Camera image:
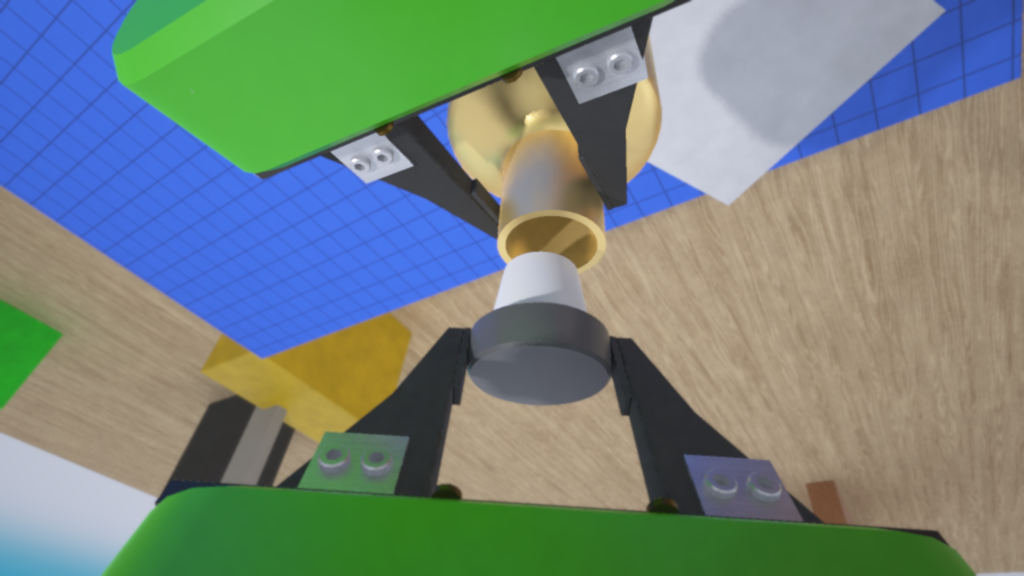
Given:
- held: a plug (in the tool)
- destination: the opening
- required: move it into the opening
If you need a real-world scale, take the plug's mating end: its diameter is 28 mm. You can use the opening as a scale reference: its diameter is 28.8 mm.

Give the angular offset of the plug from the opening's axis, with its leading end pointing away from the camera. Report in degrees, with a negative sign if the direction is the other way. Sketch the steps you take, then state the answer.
If it were straight, the plug would be seen about 54° from end-on
It's seen about 54° from end-on
Its rear end leans 54 - 54 = 0°
Answer: 0

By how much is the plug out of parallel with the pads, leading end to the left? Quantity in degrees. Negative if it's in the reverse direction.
0

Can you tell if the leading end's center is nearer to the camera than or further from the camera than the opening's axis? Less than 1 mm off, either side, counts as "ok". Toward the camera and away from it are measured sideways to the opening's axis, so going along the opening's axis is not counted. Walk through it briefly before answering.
Leading end at [540, 274], opening at [551, 246]
Gap along the axis ≈ 8.9 mm
Pushed straight in, it lands at [541, 251]
Its miss has a component of 4.9 px further from the camera
Scale that way ≈ 1.99 px/mm
Offset = 4.9 / 1.99 = 2.5 mm
Answer: Further

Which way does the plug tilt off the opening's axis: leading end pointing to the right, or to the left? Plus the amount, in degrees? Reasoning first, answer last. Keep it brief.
Leading end at [540, 274]
30 mm back along its center line: [539, 362]
If it were straight, that would be at [538, 362]
The difference has a component of 0.1 px to the right
At about 3.63 px/mm, that's 0.1 / 3.63 = 0.0 mm
Its rear end leans asin(0.0 / 30) = 0° that way
Answer: 0°

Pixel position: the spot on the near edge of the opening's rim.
[552, 215]

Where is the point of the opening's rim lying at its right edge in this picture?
[597, 247]

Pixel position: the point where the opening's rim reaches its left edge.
[505, 246]

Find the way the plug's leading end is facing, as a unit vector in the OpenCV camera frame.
[0.06, -0.83, 0.56]

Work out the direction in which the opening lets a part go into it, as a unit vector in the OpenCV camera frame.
[0.06, -0.83, 0.56]
